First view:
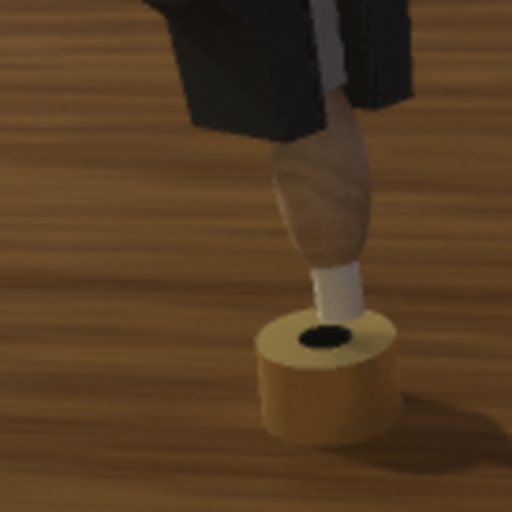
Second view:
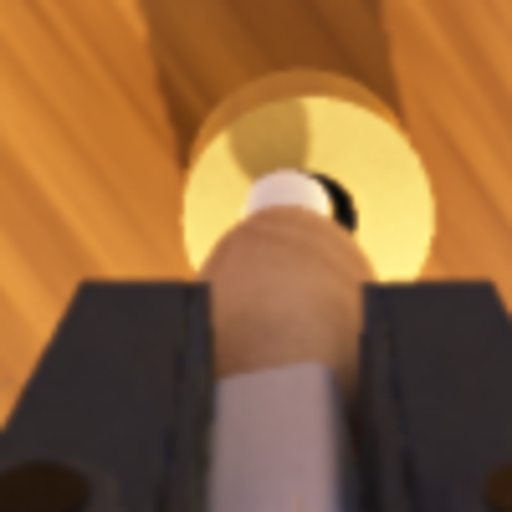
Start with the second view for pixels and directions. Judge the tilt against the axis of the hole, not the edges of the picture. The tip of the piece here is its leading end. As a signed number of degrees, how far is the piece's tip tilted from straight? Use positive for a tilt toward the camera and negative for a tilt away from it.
+7°

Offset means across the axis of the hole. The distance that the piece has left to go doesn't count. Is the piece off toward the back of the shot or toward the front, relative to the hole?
Toward the front

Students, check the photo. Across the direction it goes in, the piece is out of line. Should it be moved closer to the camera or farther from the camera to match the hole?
Farther

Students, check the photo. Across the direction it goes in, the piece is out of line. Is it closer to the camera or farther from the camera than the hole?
Closer

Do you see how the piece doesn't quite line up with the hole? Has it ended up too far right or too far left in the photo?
It's ended up too far left.

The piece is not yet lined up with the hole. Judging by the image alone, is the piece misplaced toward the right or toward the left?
Toward the left

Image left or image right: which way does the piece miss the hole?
Image left

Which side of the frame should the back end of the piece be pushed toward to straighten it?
Right

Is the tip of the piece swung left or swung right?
It's swung right.

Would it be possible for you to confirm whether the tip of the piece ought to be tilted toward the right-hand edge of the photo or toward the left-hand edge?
It ought to be tilted toward the left-hand edge.
